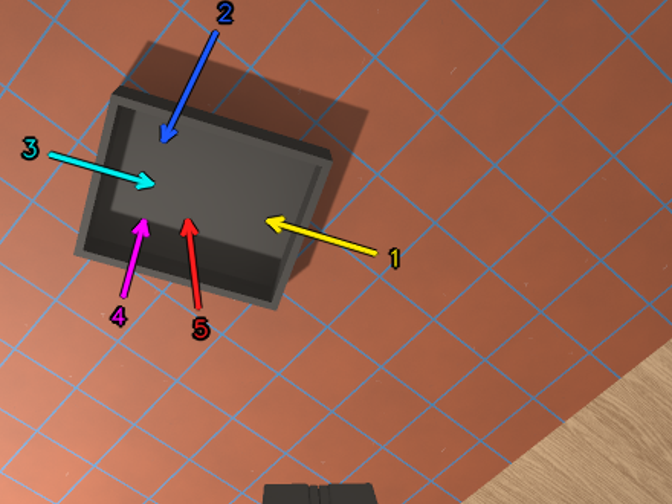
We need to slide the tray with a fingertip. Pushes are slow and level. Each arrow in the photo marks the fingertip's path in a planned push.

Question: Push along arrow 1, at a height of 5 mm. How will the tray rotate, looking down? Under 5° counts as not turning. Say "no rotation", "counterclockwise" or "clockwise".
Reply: no rotation
